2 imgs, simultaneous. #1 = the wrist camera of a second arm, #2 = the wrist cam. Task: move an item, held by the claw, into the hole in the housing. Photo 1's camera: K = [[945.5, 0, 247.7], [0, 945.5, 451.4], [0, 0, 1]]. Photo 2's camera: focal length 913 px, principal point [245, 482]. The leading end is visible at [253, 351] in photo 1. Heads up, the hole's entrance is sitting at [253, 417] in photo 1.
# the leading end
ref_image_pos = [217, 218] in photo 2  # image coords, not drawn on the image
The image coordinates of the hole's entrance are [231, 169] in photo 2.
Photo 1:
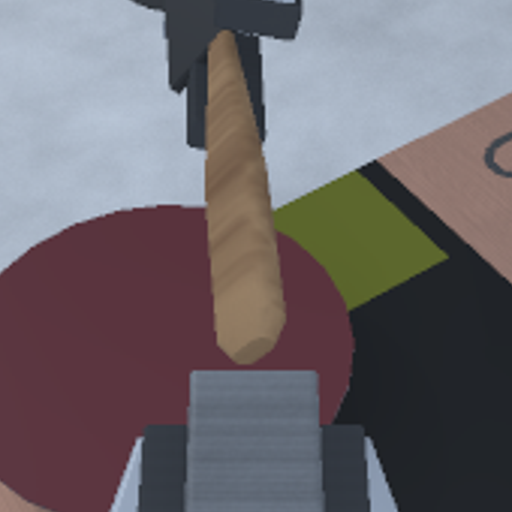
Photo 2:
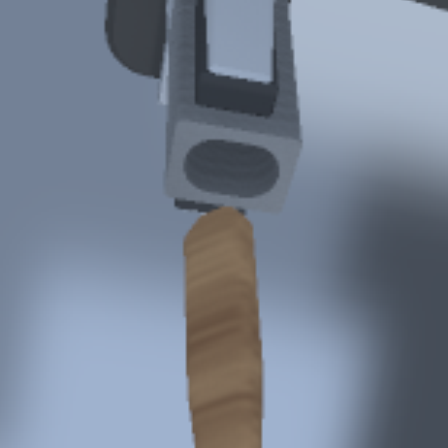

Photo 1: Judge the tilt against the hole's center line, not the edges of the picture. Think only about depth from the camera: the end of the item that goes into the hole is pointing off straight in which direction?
Away from the camera
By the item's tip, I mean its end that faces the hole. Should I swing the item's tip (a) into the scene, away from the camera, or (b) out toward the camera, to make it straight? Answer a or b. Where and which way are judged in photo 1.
b
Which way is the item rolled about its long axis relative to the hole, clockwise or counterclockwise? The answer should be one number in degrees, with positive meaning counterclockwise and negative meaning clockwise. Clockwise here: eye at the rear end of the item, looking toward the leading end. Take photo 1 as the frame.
40
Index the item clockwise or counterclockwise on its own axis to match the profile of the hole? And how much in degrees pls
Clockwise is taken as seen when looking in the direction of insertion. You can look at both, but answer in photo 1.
Clockwise, 40 deg
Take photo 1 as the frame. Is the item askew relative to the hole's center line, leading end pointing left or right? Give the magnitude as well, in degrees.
Right, 5 deg
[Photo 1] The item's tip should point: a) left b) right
a
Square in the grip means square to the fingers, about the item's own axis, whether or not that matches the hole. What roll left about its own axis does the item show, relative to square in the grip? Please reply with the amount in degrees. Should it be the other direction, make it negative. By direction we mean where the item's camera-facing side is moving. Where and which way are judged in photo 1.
-27
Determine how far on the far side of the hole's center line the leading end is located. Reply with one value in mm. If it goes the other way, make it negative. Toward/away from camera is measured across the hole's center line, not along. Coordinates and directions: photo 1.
2.9
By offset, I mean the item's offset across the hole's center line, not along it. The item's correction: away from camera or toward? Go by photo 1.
Toward the camera.
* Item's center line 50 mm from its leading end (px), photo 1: [229, 124]
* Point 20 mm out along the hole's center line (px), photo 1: [253, 310]
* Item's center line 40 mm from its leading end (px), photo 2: [226, 408]
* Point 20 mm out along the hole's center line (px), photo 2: [234, 243]
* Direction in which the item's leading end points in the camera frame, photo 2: [-0.05, -0.88, 0.47]
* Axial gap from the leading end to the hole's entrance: 14.2 mm
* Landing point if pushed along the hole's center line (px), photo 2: [216, 167]
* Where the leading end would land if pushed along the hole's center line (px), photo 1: [253, 428]
